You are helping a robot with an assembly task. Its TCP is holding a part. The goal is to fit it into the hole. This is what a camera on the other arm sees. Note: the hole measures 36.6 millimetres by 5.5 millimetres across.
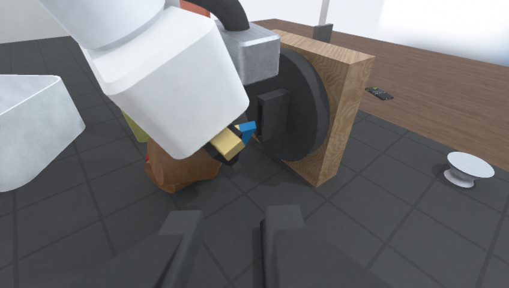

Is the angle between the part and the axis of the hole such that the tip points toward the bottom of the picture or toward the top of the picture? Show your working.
Tip at [249, 135]
50 mm back along its center line: [195, 150]
If it were straight, that would be at [196, 157]
The difference has a component of 6.2 px toward the top of the picture
At about 1.32 px/mm, that's 6.2 / 1.32 = 4.7 mm
Its back end leans asin(4.7 / 50) = 5° that way, so its tip points toward the bottom of the picture
Final answer: down
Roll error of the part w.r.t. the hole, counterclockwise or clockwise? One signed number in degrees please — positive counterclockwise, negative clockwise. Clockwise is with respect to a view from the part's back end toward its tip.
-25
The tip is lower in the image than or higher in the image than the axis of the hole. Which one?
lower
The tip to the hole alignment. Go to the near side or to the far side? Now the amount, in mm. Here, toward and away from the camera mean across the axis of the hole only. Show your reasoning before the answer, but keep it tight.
Tip at [249, 135], hole at [259, 120]
Gap along the axis ≈ 8.0 mm
Pushed straight in, it lands at [256, 132]
Its miss has a component of 7.2 px to the far side
Scale that way ≈ 0.6 px/mm
Offset = 7.2 / 0.6 = 12.0 mm
Final answer: near side, 12.0 mm
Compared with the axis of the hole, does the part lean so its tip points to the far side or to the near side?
far side
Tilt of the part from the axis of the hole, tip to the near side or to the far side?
far side
